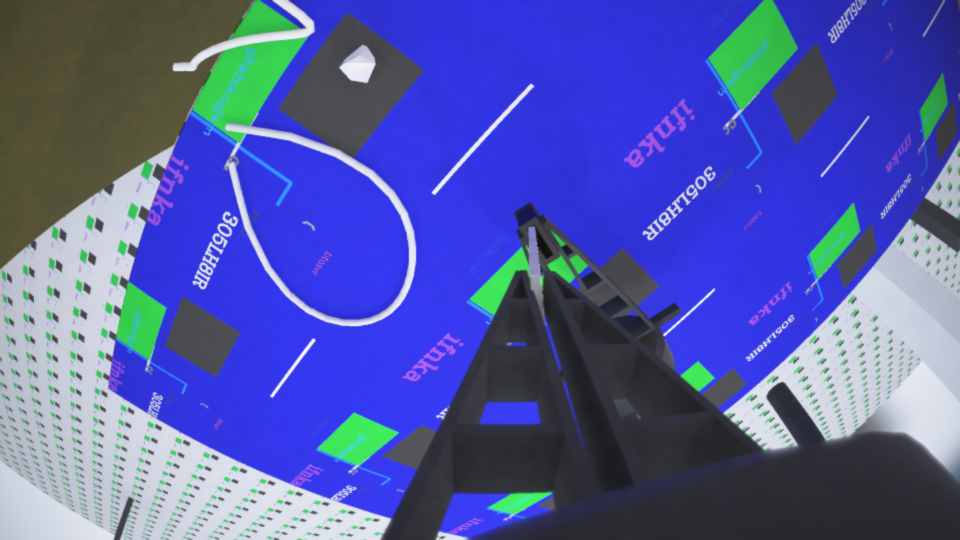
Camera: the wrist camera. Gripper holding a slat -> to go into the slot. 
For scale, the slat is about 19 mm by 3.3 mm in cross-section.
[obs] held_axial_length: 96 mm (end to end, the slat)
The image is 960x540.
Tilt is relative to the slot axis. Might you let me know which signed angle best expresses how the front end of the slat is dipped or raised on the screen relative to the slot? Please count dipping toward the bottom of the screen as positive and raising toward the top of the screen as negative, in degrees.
+3°
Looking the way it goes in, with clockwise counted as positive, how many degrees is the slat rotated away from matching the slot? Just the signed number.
+25
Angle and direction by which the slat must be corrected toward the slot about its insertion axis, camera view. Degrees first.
25° counterclockwise
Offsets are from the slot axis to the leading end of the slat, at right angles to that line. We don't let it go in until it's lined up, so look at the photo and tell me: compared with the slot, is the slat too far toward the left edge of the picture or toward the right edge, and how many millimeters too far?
Toward the left edge, 4.2 mm
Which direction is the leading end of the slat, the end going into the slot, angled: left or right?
right
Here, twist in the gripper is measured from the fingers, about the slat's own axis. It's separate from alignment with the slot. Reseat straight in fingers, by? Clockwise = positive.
+9°
